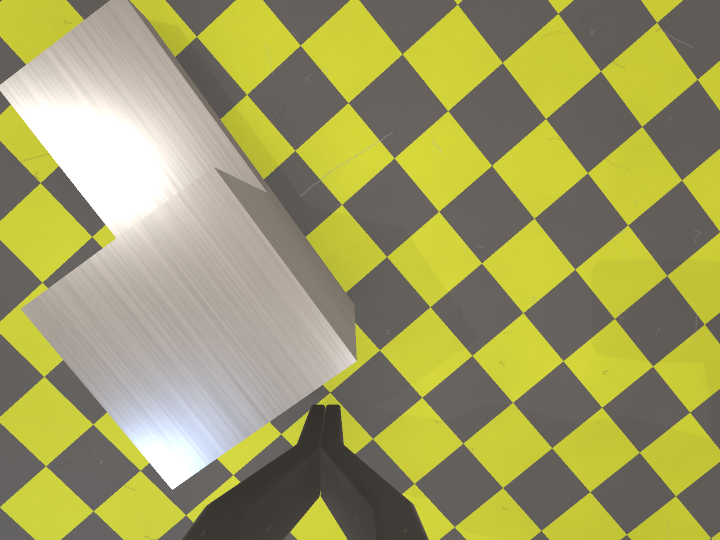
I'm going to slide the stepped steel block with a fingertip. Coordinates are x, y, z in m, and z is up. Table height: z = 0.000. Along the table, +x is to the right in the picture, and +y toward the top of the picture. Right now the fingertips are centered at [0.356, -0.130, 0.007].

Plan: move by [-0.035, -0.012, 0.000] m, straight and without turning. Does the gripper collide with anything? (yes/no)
no
